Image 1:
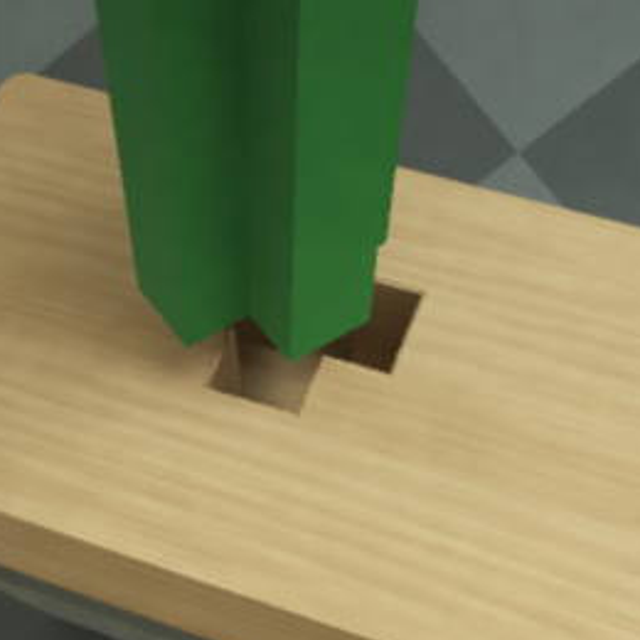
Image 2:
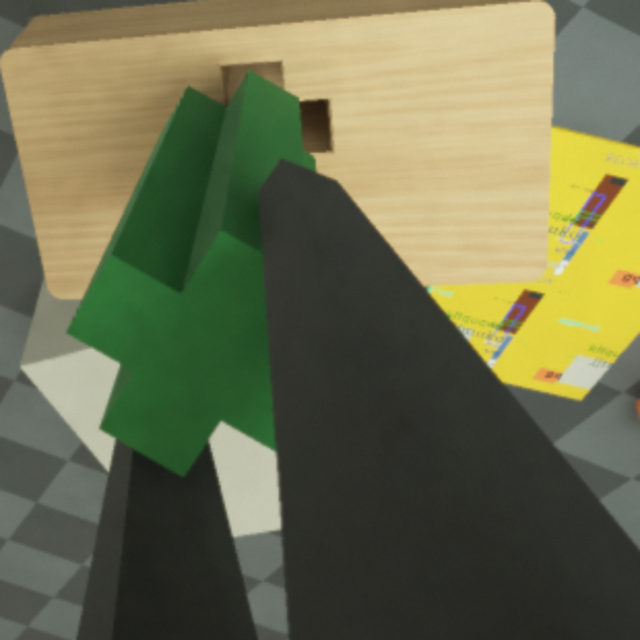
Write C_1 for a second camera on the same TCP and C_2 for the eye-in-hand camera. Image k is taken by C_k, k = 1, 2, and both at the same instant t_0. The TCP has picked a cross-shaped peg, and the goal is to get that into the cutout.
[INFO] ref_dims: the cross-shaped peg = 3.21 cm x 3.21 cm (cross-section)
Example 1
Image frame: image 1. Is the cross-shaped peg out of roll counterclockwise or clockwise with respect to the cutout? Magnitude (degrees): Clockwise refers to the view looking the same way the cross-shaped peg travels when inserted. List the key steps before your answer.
Across its tip, its midline runs from (162, 317) to (360, 215)
Matched to the cutout, that would run from (217, 352) to (305, 184)
So it's rolled about 35° clockwise
Answer: clockwise, 35 degrees
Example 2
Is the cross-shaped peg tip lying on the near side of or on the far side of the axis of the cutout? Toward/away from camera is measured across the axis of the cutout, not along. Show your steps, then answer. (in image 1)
Image 1: tip at (262, 265), cutout at (294, 300)
Image 2: tip at (237, 144), cutout at (257, 131)
Let g be the gap along the axis, d the offset away from image 1's camera, and s the offset to the right in image 1
s ≈ -4.0 mm
In image 1 it looks 4.6 mm out along the axis: 0.6 g + 0.8 d + 0.02 s = 4.6
In image 2 it looks 2.9 mm out along the axis: 0.42 g - 0.77 d - 0.48 s = 2.9
Solving: g = 5.5 mm, d = 1.7 mm
Answer: far side
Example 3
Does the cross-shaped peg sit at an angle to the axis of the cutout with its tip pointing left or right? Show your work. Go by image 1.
Tip at (262, 265)
30 mm back along its center line: (261, 43)
If it were straight, that would be at (245, 73)
The difference has a component of 18.1 px right
At about 9.3 px/mm, that's 18.1 / 9.3 = 1.9 mm
Its rear end leans asin(1.9 / 30) = 4° that way, so its tip points left
Answer: left
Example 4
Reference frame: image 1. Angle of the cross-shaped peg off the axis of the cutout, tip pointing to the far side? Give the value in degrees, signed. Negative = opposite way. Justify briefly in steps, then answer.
Tip at (262, 265)
30 mm back along its center line: (261, 43)
If it were straight, that would be at (245, 73)
The difference has a component of 30.2 px to the far side
At about 7.46 px/mm, that's 30.2 / 7.46 = 4.0 mm
Its rear end leans asin(4.0 / 30) = 8° that way, so its tip points to the near side
Answer: -8
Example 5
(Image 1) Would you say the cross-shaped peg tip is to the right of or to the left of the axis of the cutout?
left
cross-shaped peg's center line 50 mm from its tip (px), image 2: (222, 233)
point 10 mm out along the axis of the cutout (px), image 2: (256, 151)
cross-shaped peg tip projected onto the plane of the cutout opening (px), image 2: (238, 133)
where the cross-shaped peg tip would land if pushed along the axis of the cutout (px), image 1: (265, 292)
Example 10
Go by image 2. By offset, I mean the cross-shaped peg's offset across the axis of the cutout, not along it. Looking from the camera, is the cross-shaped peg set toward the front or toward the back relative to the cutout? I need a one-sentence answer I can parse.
It is set toward the back.
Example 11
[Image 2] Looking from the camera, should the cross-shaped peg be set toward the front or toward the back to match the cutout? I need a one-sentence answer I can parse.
It should be set toward the front.
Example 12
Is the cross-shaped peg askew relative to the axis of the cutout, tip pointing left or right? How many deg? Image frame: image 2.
right, 1 degree
